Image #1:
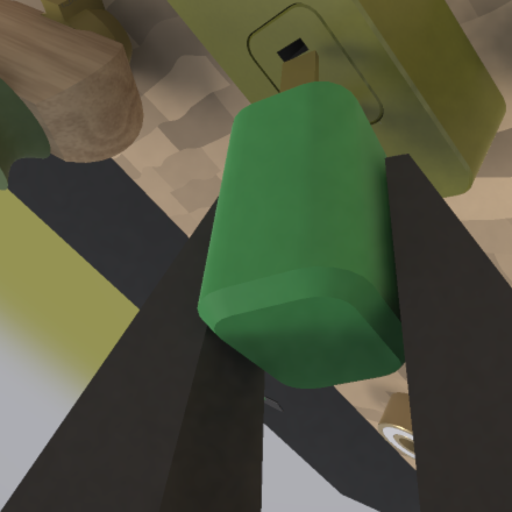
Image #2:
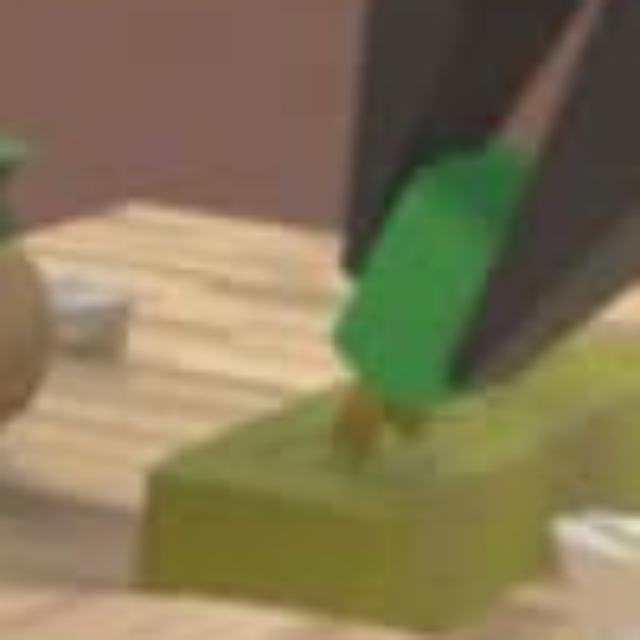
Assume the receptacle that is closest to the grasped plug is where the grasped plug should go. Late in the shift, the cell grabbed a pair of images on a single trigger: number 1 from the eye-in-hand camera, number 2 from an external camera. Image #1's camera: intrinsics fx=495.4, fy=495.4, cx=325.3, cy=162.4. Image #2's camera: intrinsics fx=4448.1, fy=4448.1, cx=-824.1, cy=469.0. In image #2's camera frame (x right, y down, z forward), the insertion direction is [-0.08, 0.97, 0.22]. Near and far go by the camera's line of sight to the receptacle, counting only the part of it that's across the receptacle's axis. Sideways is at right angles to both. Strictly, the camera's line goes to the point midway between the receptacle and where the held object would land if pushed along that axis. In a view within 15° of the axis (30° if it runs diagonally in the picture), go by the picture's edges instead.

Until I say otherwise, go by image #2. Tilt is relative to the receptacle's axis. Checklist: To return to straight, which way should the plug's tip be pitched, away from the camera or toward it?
The tip should be pitched 25° toward the camera.
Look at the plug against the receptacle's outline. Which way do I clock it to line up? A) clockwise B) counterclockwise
B
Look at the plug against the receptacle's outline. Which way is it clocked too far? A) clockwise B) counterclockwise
A
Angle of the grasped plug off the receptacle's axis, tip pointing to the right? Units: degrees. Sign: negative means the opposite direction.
-17
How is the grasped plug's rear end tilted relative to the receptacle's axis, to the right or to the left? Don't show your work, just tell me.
Right
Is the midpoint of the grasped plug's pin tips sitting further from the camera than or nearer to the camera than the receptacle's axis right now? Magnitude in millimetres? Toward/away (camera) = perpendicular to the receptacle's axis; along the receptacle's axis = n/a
Nearer, 1.5 mm
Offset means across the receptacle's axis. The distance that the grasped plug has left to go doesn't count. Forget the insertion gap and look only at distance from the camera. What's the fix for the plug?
Move it away from the camera.
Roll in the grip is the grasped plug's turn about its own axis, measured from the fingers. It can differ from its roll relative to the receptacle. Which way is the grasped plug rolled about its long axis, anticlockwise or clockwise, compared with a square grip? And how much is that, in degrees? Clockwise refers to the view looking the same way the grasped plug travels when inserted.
Anticlockwise, 9°
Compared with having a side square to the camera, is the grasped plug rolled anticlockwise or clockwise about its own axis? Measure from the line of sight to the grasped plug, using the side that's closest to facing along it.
Clockwise
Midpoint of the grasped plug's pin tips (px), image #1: [316, 85]
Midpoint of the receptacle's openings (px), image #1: [312, 78]
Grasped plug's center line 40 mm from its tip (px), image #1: [314, 278]
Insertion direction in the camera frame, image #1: [0.49, -0.64, 0.59]
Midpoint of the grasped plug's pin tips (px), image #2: [370, 441]
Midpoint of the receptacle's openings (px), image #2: [348, 458]
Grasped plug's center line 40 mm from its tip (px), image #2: [482, 236]
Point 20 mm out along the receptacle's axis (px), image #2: [366, 327]
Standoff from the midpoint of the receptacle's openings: 3.3 mm
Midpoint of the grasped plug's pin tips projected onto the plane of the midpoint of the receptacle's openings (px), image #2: [367, 463]
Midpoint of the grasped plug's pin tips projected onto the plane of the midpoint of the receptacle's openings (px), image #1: [325, 76]
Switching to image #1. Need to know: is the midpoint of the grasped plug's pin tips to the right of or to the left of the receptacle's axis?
Right
